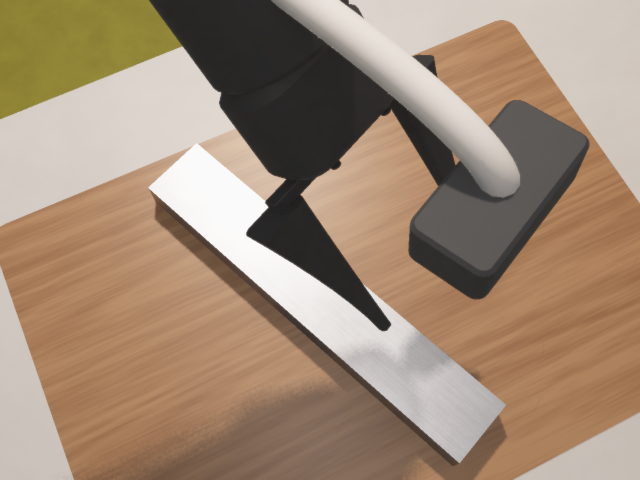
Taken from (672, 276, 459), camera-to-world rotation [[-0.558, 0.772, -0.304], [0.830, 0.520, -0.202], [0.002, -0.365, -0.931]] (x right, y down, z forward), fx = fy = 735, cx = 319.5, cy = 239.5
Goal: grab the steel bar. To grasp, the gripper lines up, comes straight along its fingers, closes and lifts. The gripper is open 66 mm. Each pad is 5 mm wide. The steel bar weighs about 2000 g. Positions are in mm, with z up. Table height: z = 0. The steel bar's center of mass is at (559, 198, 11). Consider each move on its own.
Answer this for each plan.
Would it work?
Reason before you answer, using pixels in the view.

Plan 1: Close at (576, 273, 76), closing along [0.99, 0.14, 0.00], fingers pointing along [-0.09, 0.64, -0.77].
Open fingertips: (390, 420) and (440, 307)
Their height above the table: 76 mm
Way in: clear.
Between the pads: nothing. They close 68 mm short of it.
Answer: No.

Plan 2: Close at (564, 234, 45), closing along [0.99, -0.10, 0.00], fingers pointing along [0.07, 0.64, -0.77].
Open fingertips: (327, 361) and (398, 277)
Their height above the table: 45 mm
Way in: clear.
Between the pads: nothing. They close 27 mm short of it.
Answer: No.
